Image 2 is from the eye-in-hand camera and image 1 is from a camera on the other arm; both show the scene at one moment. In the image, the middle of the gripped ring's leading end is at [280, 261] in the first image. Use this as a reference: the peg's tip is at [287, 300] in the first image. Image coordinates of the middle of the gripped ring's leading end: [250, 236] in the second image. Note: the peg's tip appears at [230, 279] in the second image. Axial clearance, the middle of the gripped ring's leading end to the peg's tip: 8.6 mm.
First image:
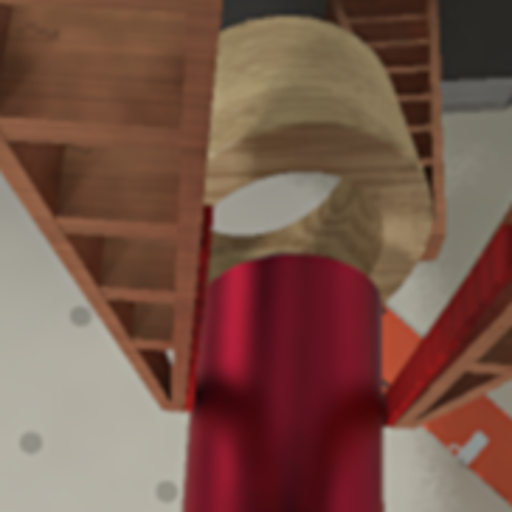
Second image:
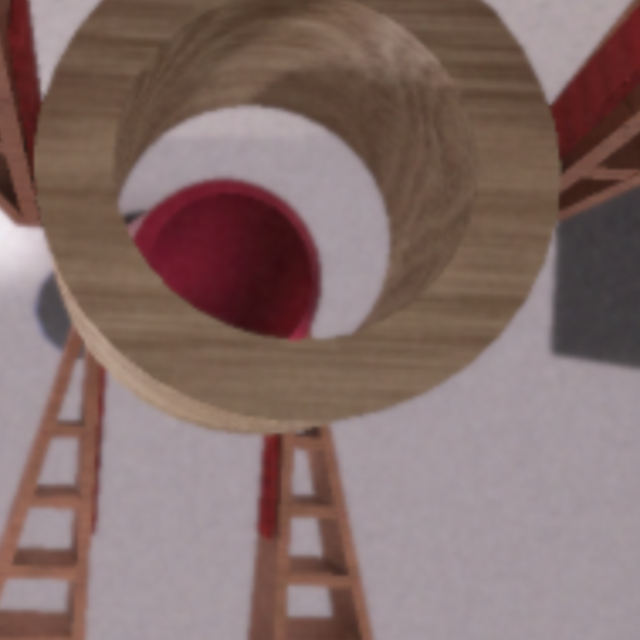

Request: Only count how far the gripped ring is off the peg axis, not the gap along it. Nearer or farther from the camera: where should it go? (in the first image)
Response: nearer

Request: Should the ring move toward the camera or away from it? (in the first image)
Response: toward

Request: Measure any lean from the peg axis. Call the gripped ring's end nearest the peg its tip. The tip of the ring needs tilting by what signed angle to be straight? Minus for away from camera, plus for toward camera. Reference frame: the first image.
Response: -8°

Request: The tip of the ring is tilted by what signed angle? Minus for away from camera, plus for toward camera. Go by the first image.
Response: +8°
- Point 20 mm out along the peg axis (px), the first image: [291, 174]
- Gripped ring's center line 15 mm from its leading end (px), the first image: [264, 187]
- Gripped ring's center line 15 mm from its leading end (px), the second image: [279, 186]
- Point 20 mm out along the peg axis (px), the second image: [293, 266]
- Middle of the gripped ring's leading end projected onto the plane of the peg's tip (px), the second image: [227, 245]
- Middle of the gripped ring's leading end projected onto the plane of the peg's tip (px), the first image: [278, 316]
